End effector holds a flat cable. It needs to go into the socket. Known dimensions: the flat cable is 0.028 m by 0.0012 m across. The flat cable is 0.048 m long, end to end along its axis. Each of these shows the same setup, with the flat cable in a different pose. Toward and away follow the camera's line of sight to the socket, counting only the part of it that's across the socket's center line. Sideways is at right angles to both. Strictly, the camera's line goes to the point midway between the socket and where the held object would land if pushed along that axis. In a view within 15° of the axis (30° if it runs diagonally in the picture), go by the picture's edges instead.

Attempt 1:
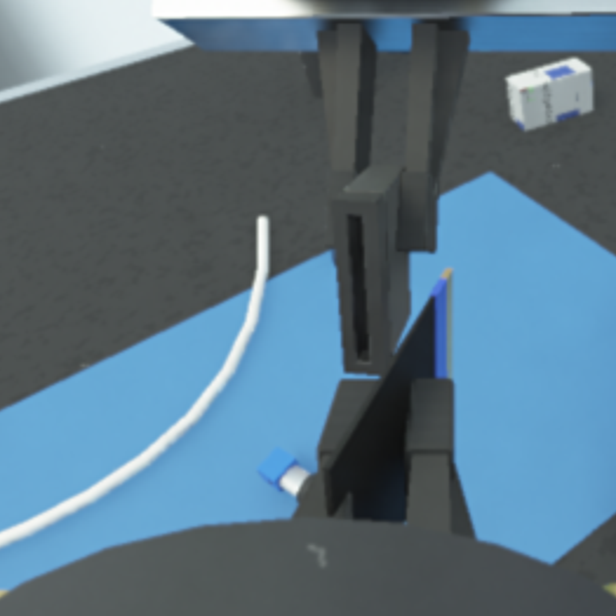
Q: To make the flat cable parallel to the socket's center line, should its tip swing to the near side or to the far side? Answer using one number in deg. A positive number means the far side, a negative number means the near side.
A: 2
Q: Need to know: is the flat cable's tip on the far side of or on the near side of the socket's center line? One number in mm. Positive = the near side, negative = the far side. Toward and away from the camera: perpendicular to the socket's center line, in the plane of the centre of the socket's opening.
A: 0
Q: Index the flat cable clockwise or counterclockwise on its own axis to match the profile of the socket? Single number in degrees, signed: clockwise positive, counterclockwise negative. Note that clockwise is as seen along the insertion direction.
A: 0

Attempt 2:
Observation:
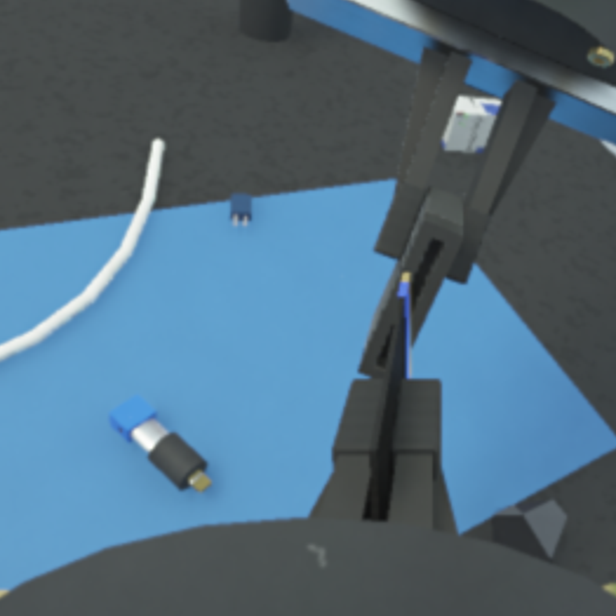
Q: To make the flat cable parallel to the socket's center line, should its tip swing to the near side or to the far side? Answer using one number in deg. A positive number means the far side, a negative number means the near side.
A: -3
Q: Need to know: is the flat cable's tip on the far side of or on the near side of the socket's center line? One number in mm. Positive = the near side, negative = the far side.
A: -3
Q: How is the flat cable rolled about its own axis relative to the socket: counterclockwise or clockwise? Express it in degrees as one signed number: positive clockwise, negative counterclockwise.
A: -23

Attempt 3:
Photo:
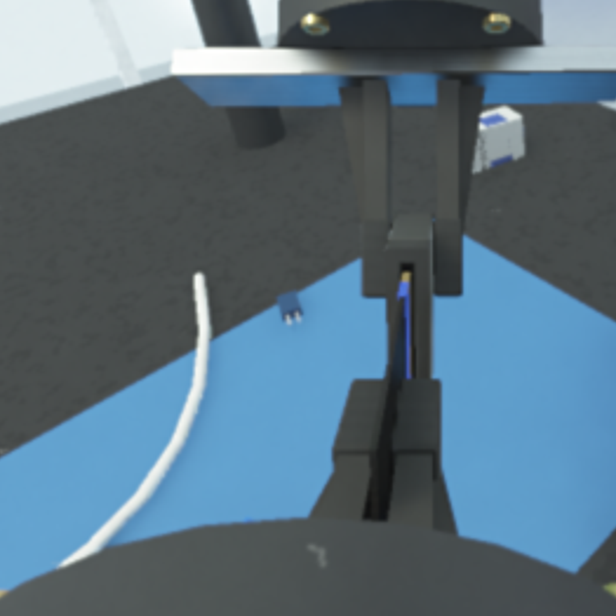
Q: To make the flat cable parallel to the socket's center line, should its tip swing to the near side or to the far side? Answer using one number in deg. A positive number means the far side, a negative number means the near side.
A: 0
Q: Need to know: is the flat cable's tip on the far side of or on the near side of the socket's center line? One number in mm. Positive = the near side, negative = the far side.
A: 0
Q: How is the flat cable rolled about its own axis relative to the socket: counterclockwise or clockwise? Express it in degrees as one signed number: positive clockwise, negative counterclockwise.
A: 0

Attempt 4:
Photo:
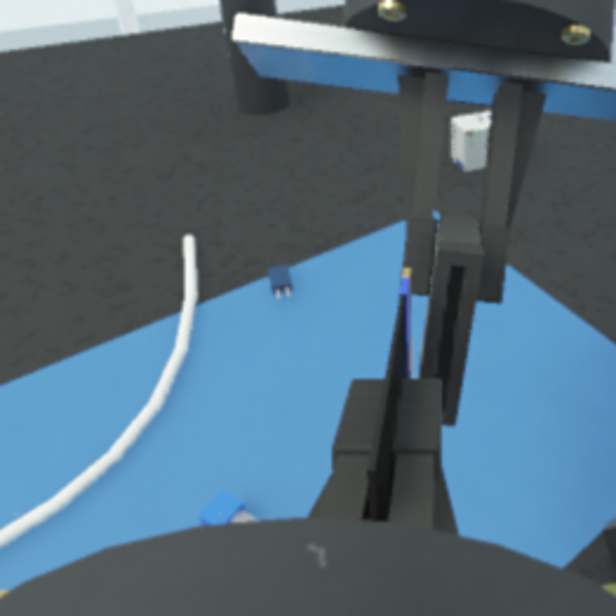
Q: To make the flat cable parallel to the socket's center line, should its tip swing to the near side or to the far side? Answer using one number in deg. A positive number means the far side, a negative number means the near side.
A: 3
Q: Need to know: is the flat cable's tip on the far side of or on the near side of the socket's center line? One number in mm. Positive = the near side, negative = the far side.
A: 0
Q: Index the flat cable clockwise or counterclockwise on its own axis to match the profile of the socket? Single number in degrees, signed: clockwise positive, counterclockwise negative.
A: 8

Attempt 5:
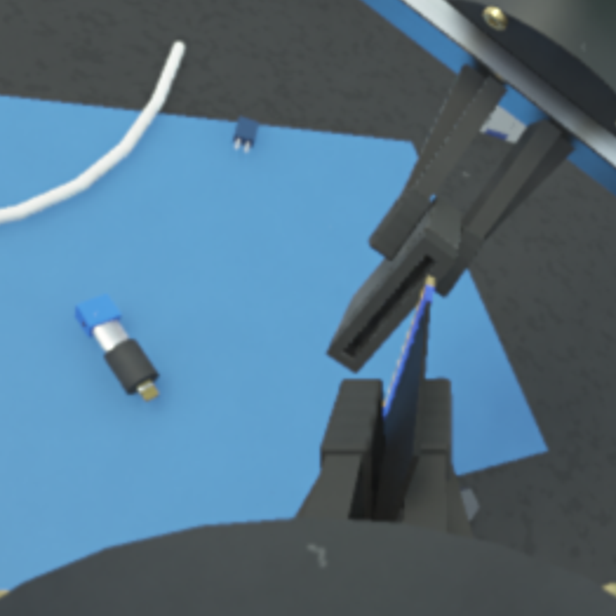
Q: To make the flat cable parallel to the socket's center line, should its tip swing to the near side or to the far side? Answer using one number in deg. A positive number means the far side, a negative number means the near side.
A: -8
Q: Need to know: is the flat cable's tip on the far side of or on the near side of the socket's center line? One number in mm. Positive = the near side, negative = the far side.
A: 2
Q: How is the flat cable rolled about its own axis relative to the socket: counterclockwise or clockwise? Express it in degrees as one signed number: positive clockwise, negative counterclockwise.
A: -20
